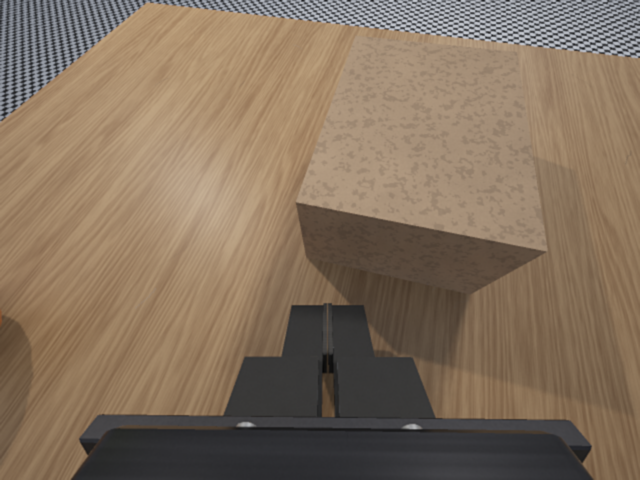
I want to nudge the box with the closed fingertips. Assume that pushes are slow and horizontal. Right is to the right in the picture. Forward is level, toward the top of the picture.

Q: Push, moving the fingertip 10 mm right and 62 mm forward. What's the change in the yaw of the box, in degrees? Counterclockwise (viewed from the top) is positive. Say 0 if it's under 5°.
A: -11
